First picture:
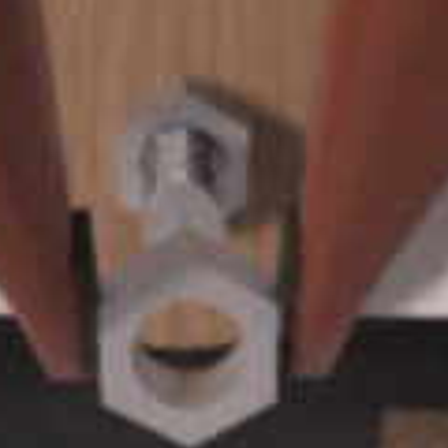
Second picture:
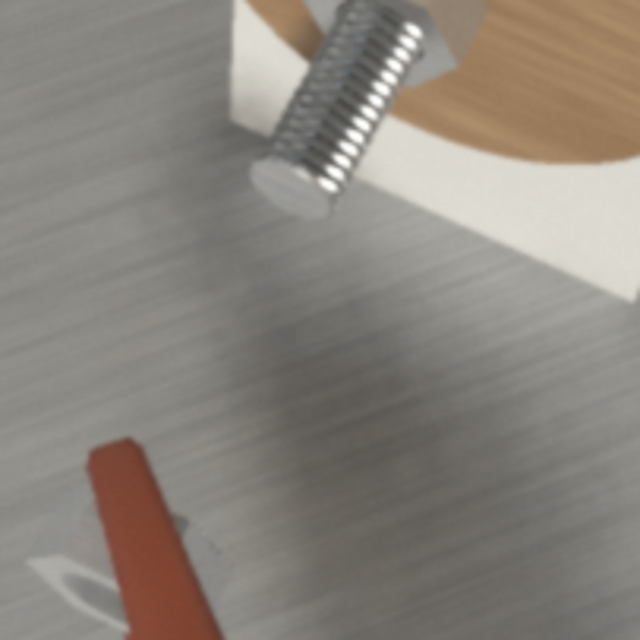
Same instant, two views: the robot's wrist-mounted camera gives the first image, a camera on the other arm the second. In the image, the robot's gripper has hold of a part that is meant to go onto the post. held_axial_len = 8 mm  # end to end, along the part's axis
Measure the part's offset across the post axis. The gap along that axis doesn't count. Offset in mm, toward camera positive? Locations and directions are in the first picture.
3.8 mm
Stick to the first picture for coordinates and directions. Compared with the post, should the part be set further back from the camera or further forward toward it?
Further back
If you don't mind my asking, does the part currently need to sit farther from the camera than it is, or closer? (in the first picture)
farther
